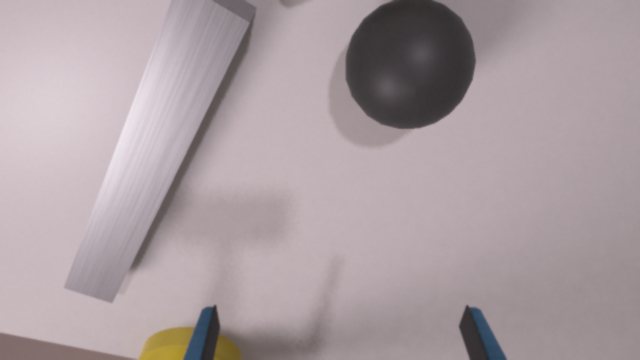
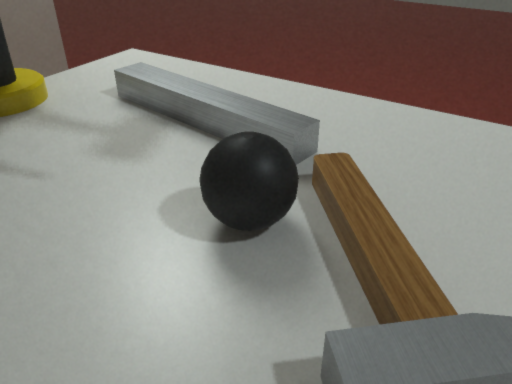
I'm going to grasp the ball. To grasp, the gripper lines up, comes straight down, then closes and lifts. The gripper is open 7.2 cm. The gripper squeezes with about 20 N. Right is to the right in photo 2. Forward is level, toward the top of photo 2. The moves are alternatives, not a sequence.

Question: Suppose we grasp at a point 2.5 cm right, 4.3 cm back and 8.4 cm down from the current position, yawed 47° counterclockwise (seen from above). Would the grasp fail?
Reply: Yes.

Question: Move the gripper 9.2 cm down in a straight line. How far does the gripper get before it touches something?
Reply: All the way

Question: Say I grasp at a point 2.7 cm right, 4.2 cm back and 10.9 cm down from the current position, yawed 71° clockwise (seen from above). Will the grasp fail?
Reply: No.

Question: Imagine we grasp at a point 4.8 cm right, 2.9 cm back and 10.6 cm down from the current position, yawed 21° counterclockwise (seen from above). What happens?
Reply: It slips out as the fingers close.

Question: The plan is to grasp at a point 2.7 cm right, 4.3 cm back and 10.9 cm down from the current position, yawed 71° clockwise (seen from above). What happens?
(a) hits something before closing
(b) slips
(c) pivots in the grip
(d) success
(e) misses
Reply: d

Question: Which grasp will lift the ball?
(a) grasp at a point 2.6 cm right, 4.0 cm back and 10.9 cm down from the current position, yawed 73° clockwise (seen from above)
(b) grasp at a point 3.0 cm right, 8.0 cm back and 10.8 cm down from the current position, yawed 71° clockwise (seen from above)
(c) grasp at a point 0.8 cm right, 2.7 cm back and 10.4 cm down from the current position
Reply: (a)

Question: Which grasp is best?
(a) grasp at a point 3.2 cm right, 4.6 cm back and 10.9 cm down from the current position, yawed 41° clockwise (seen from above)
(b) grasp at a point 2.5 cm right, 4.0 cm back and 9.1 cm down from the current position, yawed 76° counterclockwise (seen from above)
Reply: (a)
